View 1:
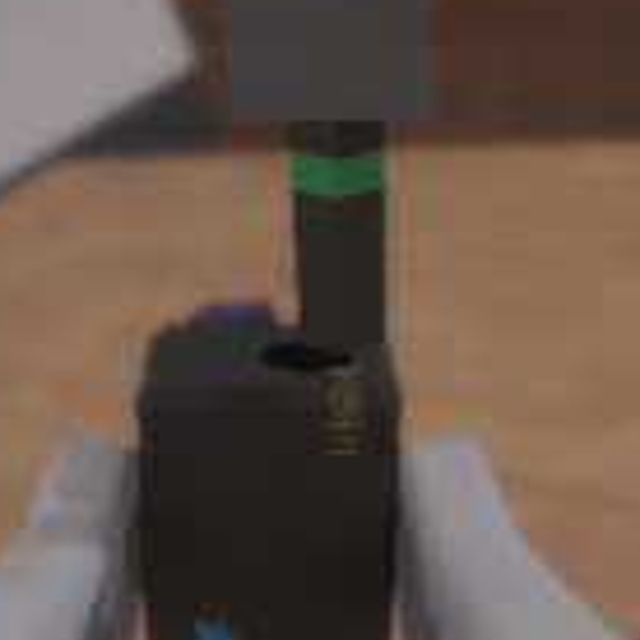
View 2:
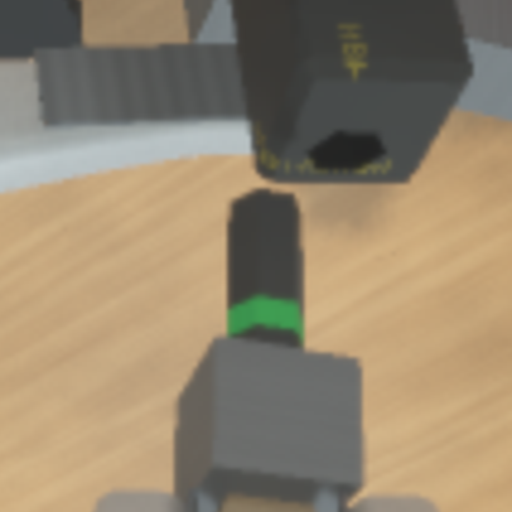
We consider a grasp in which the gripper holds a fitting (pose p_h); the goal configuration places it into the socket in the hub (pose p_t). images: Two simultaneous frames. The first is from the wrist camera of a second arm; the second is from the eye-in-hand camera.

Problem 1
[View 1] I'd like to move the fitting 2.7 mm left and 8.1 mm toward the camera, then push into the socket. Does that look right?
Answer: Not yet. That move goes the wrong way. Tilt the fitting's rear end 2.4 degrees right and 8.5 degrees away from the camera, pivoting on its tip. Twist it 5.6 degrees counterclockwise, as seen from its rear end. Shift the fitting 2.7 mm left and 8.1 mm away from the camera. Then slide it straight in.
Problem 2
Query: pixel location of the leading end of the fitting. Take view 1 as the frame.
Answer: [343, 331]
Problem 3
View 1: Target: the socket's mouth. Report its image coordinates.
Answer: [307, 355]
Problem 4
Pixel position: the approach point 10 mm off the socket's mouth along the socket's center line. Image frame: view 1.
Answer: [308, 233]
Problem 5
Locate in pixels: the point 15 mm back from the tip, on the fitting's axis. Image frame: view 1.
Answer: [337, 136]
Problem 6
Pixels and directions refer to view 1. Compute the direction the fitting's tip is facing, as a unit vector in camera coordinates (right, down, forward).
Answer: [0.05, 0.90, 0.43]
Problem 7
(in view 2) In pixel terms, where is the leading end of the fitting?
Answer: [265, 208]
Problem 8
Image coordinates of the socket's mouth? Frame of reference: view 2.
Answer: [346, 152]
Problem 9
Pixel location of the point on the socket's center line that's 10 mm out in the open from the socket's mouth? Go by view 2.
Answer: [363, 242]
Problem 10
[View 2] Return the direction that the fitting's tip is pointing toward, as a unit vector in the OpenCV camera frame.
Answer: [-0.01, -0.86, 0.52]
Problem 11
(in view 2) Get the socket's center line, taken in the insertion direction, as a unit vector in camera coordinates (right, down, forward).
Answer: [-0.14, -0.89, 0.44]
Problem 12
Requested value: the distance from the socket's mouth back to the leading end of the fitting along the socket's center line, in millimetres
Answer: 4.9
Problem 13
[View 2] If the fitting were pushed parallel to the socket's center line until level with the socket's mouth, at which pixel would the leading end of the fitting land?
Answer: [259, 164]
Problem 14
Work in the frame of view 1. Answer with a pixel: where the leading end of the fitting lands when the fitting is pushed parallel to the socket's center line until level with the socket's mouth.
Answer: [342, 394]
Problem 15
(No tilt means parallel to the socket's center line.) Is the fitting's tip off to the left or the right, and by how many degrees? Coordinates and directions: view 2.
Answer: The right, 7.0°
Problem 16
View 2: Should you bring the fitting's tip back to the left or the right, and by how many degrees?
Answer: The left, 7.0°
